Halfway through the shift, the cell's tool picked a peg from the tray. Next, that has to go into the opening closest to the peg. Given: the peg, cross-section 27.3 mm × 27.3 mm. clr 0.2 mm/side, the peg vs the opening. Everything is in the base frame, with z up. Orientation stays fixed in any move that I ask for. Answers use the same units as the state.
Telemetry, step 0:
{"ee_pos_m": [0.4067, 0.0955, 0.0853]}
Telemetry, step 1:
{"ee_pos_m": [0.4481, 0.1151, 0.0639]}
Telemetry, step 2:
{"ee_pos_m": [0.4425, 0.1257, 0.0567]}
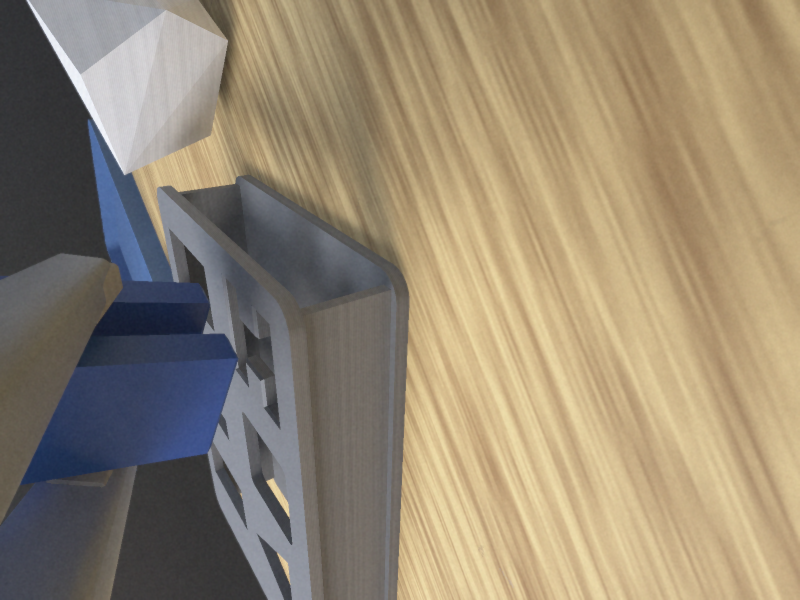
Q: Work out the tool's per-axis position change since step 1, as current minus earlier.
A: [-0.0056, 0.0106, -0.0072]
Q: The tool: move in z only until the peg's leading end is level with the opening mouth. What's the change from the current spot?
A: [0.0000, 0.0000, -0.0106]
